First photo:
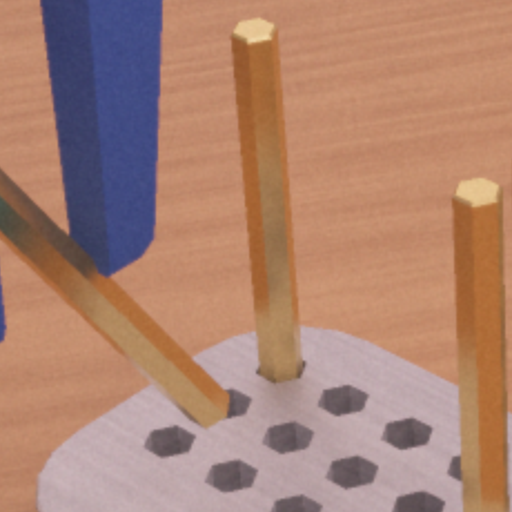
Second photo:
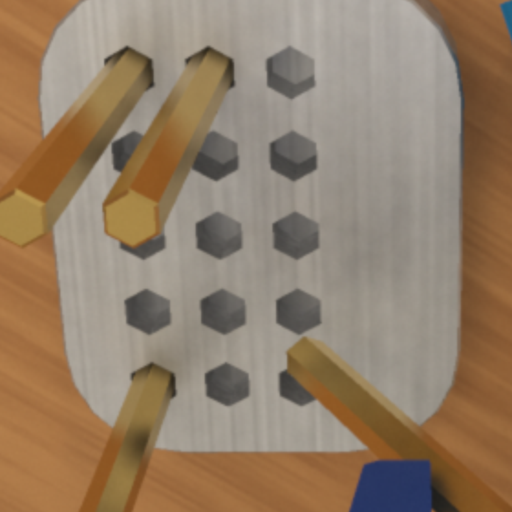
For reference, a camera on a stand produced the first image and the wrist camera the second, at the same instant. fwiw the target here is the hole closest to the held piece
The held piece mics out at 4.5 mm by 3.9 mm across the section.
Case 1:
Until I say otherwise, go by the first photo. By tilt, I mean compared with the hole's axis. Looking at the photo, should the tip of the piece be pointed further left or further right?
It should be pointed further left.

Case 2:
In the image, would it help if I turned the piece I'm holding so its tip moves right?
No

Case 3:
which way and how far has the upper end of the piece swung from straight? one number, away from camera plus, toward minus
-21.0°

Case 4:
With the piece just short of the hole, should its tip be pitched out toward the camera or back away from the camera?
Out toward the camera

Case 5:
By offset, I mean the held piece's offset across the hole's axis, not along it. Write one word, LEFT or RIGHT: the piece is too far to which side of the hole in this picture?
LEFT
